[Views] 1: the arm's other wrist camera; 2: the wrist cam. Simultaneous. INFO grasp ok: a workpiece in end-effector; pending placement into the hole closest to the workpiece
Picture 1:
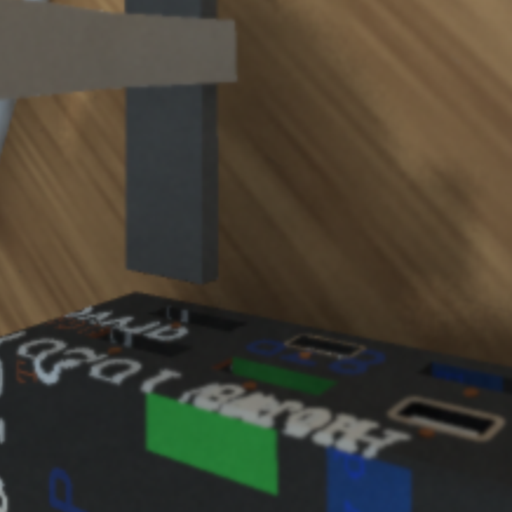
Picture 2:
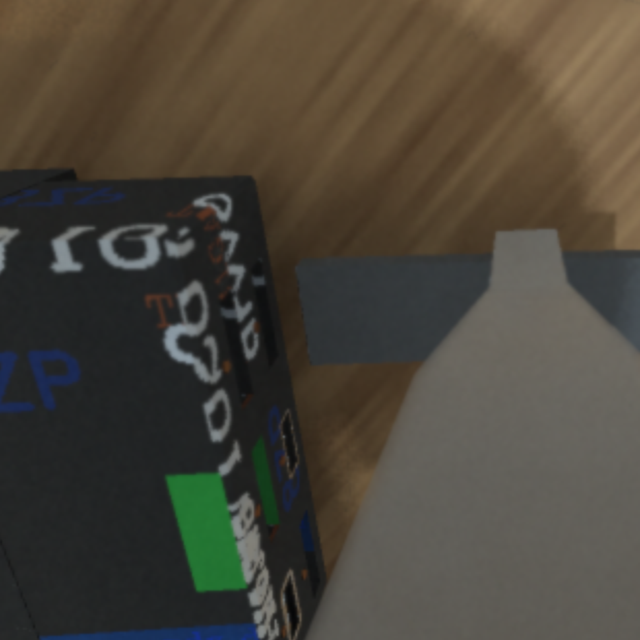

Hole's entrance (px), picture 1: [196, 318]
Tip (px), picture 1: [171, 274]
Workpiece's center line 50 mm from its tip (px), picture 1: [169, 4]
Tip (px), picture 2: [305, 312]
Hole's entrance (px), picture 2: [265, 314]
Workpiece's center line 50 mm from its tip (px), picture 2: [578, 304]
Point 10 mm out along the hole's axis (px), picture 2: [319, 312]
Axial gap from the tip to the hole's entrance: 9 mm
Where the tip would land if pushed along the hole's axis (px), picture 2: [255, 314]
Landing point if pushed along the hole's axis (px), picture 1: [171, 323]

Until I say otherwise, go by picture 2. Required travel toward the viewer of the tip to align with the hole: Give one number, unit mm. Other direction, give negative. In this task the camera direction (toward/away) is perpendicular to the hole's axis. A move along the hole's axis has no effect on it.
-5

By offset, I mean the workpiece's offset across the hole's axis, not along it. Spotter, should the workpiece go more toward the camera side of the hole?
No

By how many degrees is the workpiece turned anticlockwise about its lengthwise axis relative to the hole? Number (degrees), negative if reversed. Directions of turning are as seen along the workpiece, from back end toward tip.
0

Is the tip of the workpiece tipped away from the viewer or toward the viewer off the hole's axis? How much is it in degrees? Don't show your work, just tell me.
0°

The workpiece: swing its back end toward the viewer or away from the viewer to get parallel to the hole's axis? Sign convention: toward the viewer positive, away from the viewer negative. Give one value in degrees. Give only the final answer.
0

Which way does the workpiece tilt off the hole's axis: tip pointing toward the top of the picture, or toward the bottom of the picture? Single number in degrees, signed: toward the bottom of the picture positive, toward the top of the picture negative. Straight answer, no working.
-1
